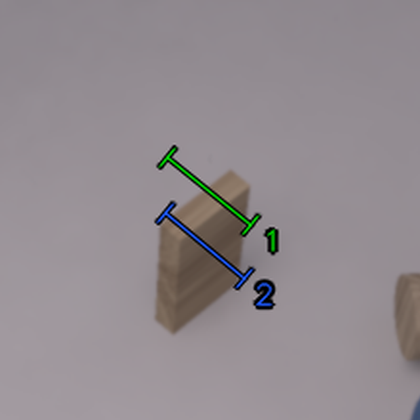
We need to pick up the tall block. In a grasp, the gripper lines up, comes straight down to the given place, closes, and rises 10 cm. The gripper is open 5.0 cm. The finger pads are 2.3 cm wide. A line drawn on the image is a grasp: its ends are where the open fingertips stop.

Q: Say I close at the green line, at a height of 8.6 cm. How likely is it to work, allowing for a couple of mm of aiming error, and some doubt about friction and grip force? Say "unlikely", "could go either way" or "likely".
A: unlikely
